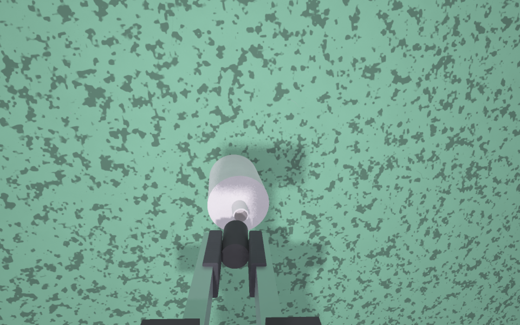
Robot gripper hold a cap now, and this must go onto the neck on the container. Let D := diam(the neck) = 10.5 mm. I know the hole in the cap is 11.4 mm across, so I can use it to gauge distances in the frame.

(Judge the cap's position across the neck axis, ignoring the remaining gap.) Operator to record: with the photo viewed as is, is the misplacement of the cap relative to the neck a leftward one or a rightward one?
Leftward
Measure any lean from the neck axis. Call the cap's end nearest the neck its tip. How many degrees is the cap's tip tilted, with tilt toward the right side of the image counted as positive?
5°
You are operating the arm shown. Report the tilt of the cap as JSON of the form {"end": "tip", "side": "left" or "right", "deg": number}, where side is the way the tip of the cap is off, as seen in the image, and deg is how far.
{"end": "tip", "side": "right", "deg": 5}
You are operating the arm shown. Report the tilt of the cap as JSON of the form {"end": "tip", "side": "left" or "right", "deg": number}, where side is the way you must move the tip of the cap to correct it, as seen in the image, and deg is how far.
{"end": "tip", "side": "left", "deg": 5}
